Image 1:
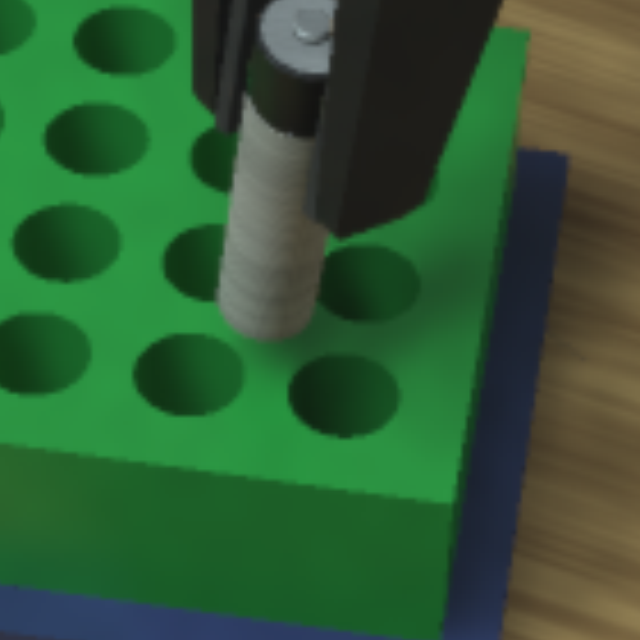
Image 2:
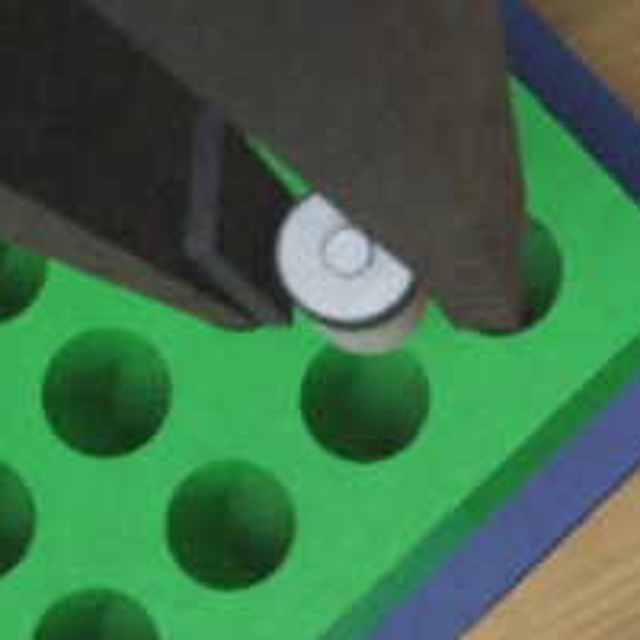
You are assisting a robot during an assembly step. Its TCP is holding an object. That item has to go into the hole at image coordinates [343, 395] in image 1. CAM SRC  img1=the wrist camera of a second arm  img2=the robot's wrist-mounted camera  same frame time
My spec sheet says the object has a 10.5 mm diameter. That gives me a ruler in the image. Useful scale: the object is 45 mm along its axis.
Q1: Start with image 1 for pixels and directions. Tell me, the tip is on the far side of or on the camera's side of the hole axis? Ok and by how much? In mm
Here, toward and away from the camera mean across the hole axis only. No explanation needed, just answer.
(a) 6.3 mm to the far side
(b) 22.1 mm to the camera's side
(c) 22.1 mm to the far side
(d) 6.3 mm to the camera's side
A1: a
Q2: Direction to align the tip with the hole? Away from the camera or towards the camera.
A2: Towards
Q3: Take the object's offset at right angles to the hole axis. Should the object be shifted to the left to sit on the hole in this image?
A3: No
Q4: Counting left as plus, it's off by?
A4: 8.7 mm
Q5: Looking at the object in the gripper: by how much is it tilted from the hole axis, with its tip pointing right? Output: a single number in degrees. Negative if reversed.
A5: -6
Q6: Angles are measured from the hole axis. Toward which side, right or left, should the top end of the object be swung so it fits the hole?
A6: left
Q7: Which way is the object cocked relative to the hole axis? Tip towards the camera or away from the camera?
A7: Away
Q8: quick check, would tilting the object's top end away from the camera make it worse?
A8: no
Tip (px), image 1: (265, 302)
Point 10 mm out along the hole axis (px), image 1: (346, 331)
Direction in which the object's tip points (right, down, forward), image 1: [-0.16, 0.40, 0.90]
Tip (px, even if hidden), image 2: (369, 296)
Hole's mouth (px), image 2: (498, 271)
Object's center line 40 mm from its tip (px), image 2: (350, 257)
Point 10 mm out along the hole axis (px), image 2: (478, 260)
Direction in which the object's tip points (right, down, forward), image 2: [-0.19, 0.05, 0.98]
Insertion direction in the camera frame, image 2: [0.00, 0.07, 1.00]
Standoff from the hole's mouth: 7.5 mm
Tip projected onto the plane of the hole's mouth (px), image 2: (387, 303)
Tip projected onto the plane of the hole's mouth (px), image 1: (265, 350)
